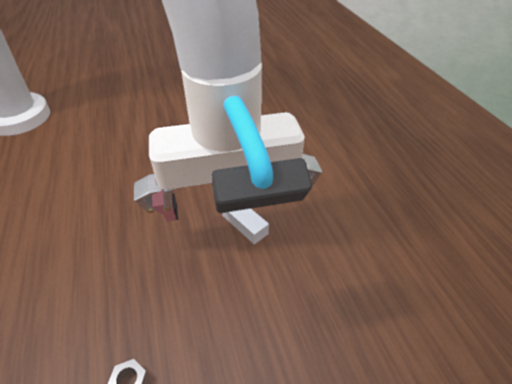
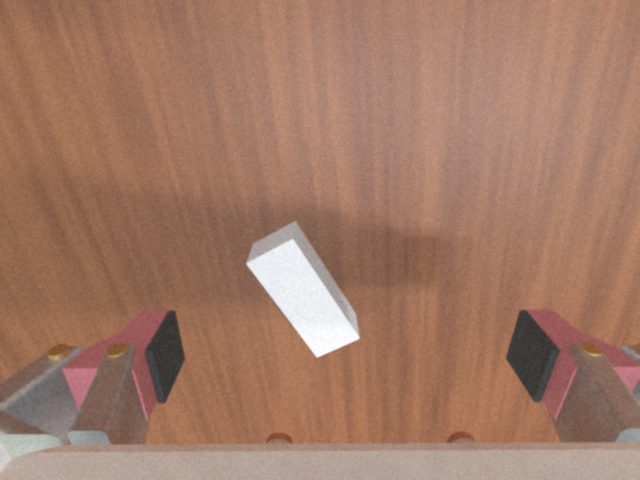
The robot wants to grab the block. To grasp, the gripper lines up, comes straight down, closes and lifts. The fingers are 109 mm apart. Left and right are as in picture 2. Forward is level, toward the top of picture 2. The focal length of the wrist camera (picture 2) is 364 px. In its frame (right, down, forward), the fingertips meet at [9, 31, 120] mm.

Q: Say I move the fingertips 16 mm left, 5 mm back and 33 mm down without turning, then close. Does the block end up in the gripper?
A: Yes.

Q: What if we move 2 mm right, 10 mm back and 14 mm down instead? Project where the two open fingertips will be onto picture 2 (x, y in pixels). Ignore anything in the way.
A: [204, 330] and [494, 330]

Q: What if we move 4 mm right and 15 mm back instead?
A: [200, 369] and [513, 369]

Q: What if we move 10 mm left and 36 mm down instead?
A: [186, 278] and [448, 277]

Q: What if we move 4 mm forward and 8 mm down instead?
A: [187, 310] and [502, 309]

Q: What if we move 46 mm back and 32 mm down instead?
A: [220, 367] and [455, 366]

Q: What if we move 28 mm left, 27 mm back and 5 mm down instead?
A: [122, 383] and [413, 382]

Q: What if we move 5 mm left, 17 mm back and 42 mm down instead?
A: [207, 304] and [448, 303]
